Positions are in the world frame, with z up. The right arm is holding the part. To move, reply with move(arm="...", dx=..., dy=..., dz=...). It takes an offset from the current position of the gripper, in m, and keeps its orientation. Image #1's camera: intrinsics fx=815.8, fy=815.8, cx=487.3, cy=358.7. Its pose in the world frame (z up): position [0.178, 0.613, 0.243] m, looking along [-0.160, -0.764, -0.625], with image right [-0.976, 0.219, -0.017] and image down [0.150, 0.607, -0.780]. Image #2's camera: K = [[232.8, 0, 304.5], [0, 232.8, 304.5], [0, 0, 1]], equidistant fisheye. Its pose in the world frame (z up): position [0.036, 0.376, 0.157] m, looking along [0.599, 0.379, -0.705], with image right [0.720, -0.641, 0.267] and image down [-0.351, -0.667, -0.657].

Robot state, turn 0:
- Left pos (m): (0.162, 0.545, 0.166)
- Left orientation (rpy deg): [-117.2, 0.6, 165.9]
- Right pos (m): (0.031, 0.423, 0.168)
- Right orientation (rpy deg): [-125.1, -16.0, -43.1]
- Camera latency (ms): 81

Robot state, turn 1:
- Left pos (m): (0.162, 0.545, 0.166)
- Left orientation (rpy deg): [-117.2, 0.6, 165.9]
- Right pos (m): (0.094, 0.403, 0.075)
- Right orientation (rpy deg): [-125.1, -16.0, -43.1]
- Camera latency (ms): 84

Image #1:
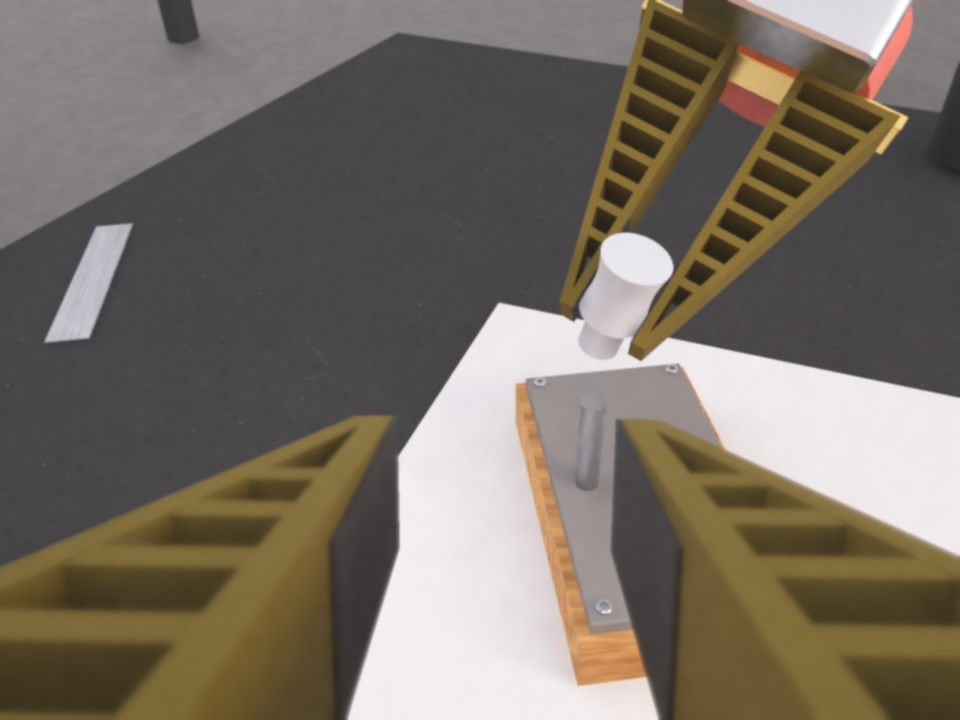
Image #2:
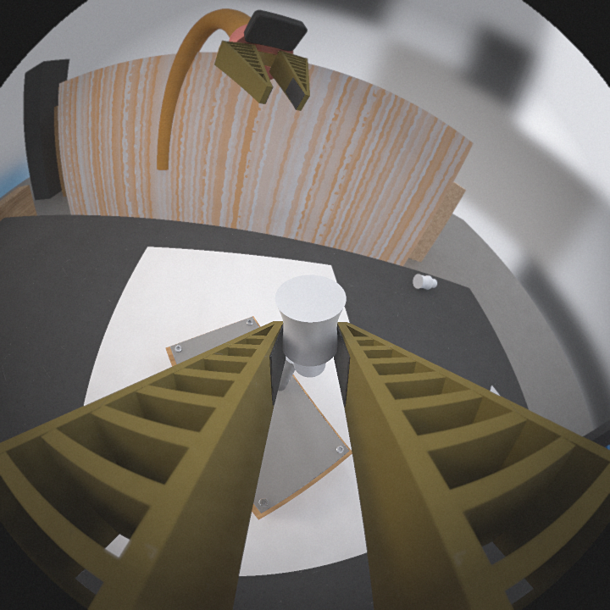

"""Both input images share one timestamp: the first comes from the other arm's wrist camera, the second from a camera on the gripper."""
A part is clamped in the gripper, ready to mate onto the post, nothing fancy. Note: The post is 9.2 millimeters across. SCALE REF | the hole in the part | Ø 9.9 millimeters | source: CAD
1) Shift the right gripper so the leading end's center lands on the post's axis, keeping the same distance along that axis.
move(arm="right", dx=0.005, dy=0.012, dz=0.000)
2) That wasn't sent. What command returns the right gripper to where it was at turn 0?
move(arm="right", dx=-0.063, dy=0.020, dz=0.093)
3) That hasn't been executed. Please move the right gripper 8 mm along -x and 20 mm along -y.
move(arm="right", dx=-0.008, dy=-0.020, dz=0.000)
